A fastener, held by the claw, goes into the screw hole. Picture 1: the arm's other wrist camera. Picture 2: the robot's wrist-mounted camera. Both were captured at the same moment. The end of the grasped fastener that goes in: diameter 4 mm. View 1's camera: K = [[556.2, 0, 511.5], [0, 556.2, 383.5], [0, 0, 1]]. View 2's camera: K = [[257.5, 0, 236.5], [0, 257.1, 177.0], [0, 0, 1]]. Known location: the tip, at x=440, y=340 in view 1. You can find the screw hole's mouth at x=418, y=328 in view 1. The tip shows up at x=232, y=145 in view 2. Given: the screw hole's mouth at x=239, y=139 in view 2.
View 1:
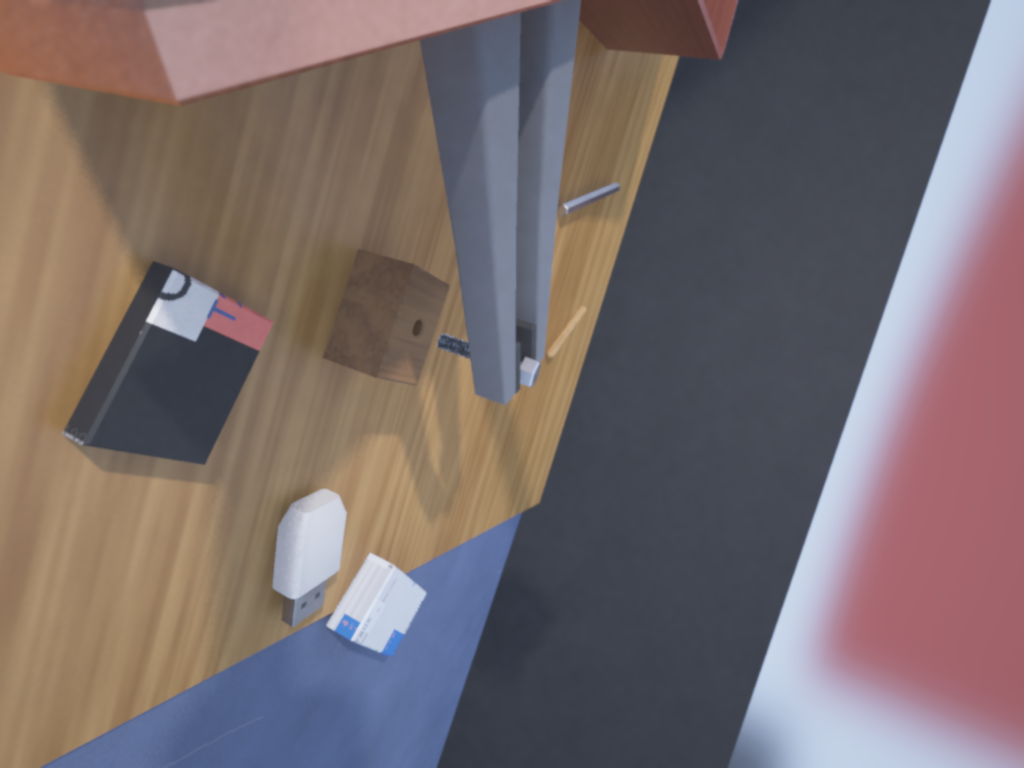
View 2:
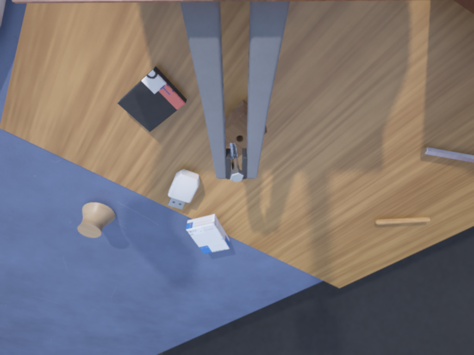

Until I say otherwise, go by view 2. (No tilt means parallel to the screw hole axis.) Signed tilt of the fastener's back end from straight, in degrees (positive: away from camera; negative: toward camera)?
+7°
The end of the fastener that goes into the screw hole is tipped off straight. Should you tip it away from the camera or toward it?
away
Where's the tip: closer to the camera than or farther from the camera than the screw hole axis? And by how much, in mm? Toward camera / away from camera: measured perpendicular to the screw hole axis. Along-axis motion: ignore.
Closer, 2.3 mm
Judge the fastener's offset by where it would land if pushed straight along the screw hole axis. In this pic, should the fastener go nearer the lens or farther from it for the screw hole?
Farther
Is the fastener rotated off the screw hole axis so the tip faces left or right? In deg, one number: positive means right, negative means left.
-5
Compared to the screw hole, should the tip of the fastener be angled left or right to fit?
Right.
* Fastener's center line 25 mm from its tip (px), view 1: x=534, y=374
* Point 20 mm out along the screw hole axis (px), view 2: x=240, y=158
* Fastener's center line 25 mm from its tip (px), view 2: x=236, y=177
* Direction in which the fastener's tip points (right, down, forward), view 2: [-0.10, -0.74, 0.67]
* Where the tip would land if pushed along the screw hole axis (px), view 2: x=232, y=135
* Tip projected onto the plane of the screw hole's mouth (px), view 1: x=407, y=329
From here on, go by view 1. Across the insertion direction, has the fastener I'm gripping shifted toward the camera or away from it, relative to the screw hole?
It has shifted toward the camera.
